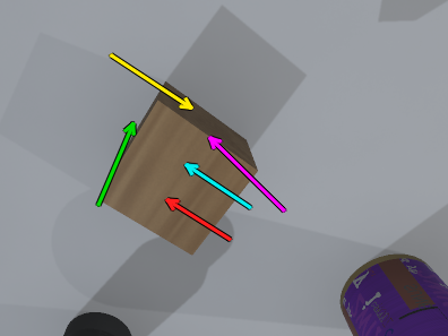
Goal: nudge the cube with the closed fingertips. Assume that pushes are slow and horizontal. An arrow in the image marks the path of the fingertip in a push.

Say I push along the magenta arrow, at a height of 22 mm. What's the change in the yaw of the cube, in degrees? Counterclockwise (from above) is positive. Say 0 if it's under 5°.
41
